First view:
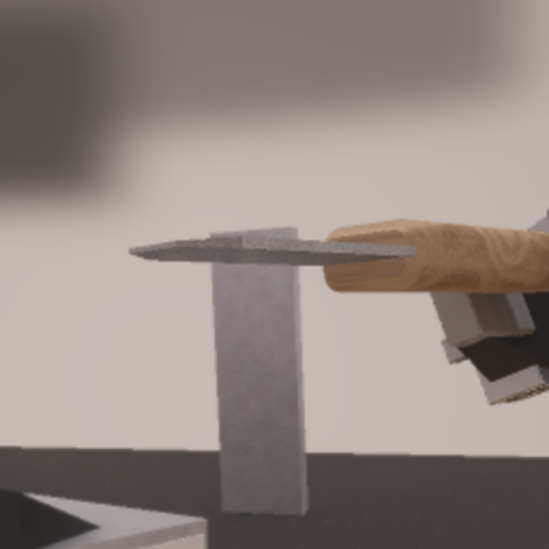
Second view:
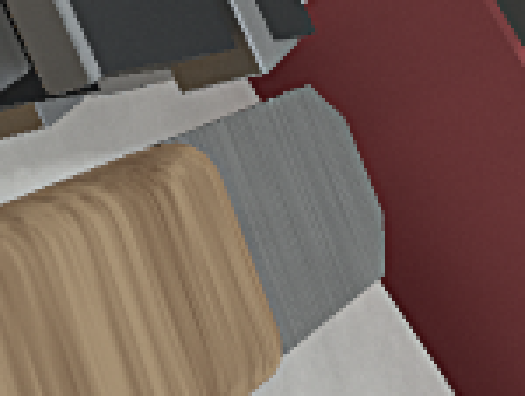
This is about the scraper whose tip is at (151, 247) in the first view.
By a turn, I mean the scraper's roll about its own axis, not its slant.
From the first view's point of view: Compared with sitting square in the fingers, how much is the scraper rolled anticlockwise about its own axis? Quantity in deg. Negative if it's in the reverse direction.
-22
